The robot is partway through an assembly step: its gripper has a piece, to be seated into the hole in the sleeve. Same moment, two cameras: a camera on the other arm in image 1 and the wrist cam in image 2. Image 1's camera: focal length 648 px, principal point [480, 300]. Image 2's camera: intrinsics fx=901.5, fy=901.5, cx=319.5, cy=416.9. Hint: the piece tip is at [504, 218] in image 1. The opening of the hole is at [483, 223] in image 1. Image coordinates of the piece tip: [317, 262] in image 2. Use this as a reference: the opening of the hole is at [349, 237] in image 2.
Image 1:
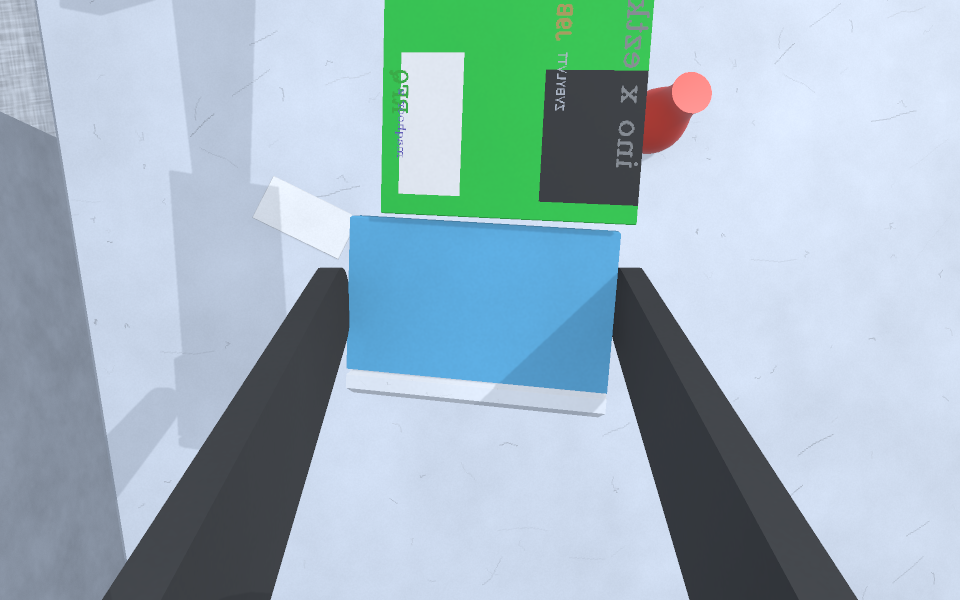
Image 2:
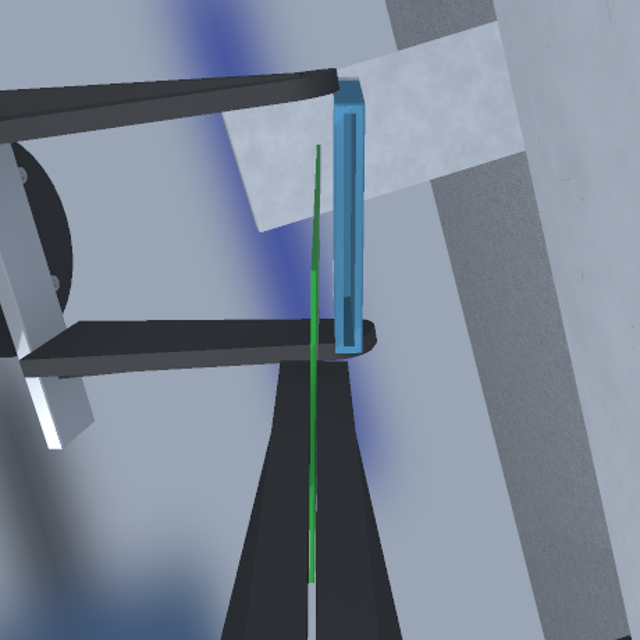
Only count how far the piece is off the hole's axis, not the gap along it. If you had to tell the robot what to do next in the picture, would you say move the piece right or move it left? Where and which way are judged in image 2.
I'd say move it right.
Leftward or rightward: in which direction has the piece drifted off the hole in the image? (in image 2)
Leftward
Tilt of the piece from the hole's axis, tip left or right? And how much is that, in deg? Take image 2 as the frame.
0°
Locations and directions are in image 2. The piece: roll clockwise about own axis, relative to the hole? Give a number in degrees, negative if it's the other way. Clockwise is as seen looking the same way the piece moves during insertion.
1
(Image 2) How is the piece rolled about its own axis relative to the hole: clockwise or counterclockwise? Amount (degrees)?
1° clockwise
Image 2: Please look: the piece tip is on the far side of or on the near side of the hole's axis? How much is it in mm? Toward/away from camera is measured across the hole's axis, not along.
5.2 mm to the far side
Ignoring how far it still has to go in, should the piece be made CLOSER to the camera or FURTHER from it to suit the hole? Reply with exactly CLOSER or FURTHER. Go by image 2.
CLOSER
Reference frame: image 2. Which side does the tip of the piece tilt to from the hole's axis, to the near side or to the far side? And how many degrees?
1° to the far side
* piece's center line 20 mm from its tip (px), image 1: [509, 120]
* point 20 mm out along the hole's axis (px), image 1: [488, 130]
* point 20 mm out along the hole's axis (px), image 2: [351, 265]
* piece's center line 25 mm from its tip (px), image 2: [316, 299]
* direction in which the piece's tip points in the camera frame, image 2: [0.01, -0.47, 0.88]
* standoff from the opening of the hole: 1.4 mm
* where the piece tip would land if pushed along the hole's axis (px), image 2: [317, 260]
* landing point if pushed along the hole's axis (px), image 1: [504, 225]
